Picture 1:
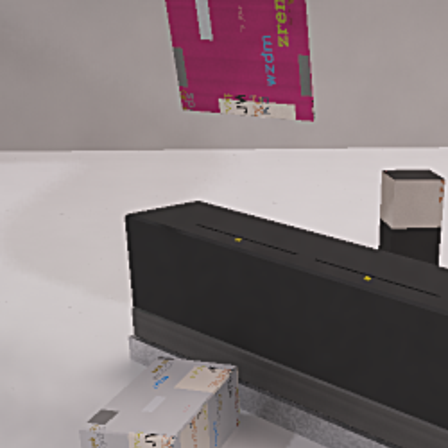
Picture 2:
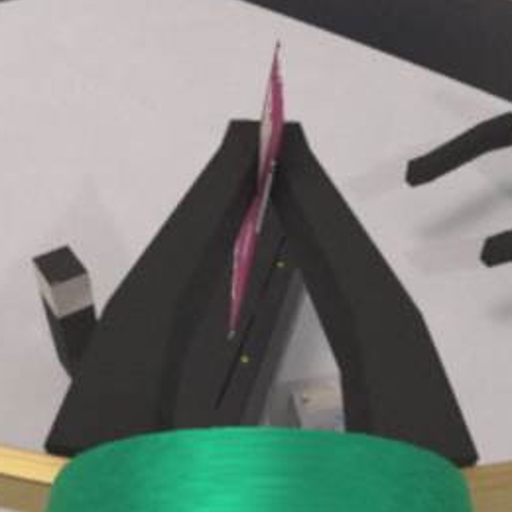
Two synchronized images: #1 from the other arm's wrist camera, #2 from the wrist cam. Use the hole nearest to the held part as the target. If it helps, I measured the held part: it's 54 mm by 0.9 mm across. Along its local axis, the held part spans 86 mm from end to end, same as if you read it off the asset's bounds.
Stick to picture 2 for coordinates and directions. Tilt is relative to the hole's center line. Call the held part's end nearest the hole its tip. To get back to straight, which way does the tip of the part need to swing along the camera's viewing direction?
Toward the camera
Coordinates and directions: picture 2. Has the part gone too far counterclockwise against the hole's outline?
Yes
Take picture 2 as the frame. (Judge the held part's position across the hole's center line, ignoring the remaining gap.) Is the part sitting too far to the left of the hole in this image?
Yes
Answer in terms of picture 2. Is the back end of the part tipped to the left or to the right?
right
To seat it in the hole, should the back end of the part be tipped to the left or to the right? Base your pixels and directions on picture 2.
left
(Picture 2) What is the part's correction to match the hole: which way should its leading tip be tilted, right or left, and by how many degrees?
Right, 8 degrees
